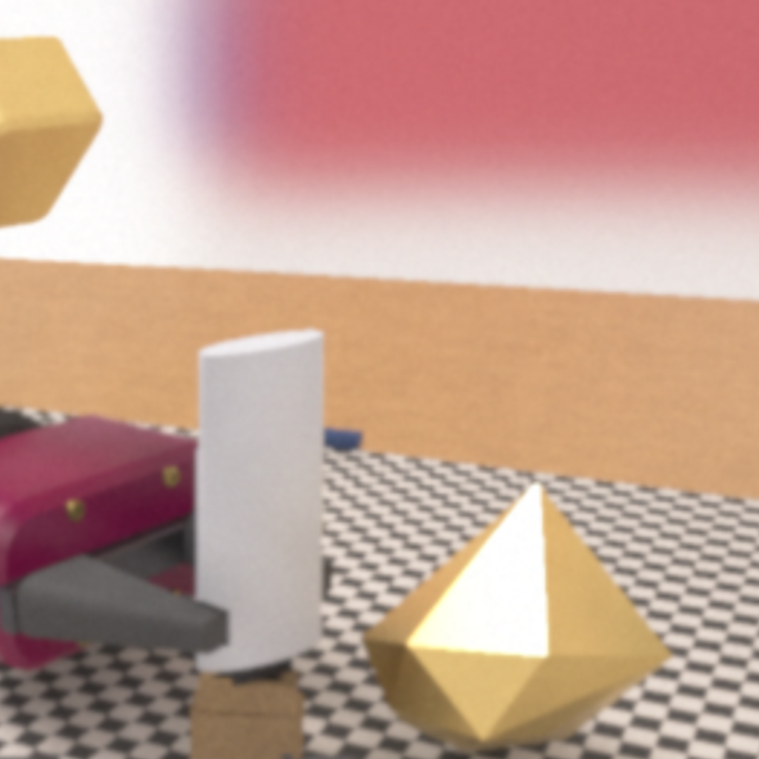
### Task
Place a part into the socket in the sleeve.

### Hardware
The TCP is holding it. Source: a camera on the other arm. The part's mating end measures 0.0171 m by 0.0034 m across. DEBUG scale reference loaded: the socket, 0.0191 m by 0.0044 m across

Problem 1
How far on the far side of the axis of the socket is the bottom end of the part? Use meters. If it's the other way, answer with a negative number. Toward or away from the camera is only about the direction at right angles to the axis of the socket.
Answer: -0.0013

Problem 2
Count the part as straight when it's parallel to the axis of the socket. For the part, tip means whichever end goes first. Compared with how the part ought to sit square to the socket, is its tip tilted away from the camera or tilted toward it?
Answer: Away from the camera

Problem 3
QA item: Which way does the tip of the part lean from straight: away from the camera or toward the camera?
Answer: The tip leans 2° away from the camera.

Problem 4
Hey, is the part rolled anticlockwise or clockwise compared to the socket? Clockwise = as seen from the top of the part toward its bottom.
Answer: anticlockwise

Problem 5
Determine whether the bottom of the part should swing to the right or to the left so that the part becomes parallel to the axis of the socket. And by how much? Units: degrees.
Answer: left, 1°

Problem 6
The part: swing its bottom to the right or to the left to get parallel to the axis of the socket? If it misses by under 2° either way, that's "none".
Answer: none

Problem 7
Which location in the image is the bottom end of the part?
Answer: [260, 676]

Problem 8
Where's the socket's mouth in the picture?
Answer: [248, 675]

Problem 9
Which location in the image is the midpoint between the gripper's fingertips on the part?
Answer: [273, 607]

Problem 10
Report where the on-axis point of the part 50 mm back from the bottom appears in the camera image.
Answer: [261, 482]

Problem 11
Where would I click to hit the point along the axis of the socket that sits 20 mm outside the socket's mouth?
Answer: [250, 602]

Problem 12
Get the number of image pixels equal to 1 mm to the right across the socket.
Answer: 4.0

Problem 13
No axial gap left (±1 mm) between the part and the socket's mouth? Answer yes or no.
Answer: yes

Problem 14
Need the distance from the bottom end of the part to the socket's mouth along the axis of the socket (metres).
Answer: 0.0005 m

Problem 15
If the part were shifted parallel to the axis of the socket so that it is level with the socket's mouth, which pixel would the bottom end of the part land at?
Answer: [259, 678]

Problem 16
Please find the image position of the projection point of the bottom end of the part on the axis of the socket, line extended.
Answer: [248, 673]

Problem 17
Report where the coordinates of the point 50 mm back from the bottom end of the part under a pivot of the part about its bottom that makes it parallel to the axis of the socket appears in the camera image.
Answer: [266, 478]

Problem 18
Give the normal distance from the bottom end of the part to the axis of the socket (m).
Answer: 0.0031 m
